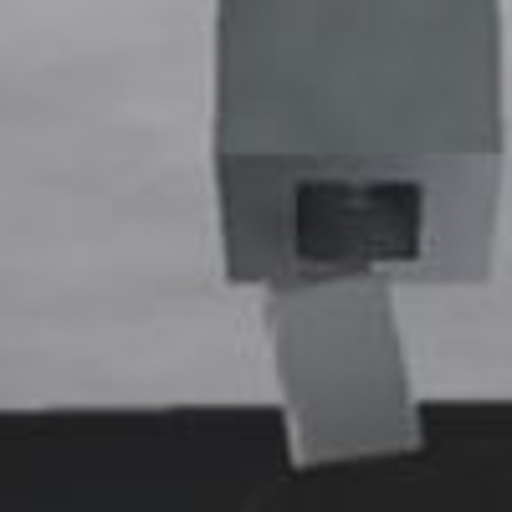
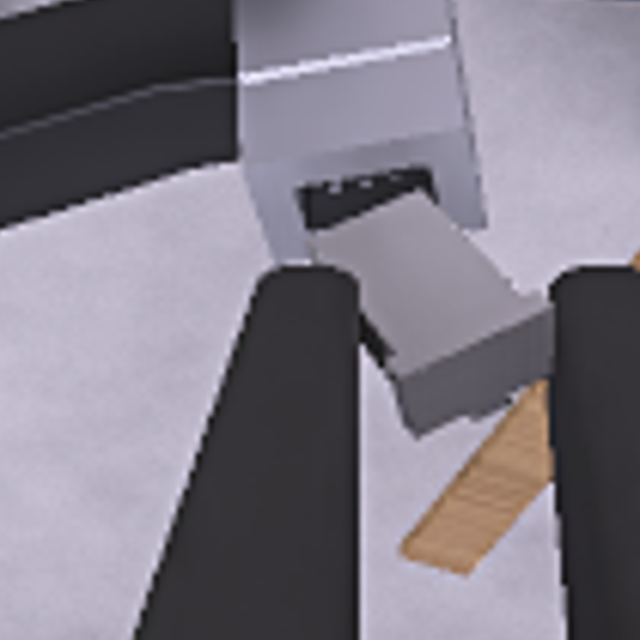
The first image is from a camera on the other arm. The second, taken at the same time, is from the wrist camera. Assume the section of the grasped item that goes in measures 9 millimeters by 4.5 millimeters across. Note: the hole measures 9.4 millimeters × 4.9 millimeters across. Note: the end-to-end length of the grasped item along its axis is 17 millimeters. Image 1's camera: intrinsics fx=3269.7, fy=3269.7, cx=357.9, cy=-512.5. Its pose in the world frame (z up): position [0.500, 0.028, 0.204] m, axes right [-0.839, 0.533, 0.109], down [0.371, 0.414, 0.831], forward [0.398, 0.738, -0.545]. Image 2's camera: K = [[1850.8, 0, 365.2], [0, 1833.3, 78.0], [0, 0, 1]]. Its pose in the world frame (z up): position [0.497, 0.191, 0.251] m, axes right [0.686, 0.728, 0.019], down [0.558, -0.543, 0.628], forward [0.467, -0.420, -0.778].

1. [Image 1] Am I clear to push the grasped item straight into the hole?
No. Tilt the grasped item's rear end 13° left and 23° closer to the camera, pivoting on its leading end. Roll it 2° counterclockwise, as seen from its rear end. Shift the grasped item 1.5 mm right. Then guide it straight in.
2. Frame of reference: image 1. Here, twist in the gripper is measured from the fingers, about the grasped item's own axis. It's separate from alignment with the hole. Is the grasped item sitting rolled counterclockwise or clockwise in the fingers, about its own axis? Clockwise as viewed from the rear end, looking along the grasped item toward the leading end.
counterclockwise
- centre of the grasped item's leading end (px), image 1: x=318, y=273
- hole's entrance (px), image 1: x=358, y=222
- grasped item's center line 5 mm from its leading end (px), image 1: x=346, y=405
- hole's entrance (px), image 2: x=367, y=199
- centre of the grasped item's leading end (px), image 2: x=369, y=237
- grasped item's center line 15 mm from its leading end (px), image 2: x=469, y=354
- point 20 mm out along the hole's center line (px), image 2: x=391, y=445
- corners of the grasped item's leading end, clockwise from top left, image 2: x=302, y=237, x=421, y=185, x=434, y=236, x=317, y=289
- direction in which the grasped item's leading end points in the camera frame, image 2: [-0.40, -0.41, 0.82]
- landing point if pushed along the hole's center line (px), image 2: x=367, y=214
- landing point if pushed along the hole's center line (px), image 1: x=318, y=220
